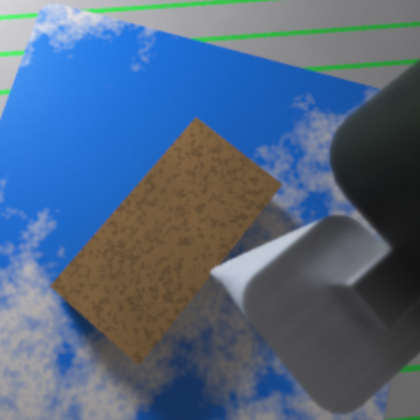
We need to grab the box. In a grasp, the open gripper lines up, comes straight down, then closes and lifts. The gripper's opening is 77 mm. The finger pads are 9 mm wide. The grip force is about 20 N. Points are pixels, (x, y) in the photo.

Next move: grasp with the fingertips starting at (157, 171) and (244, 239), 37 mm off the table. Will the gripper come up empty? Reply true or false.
true
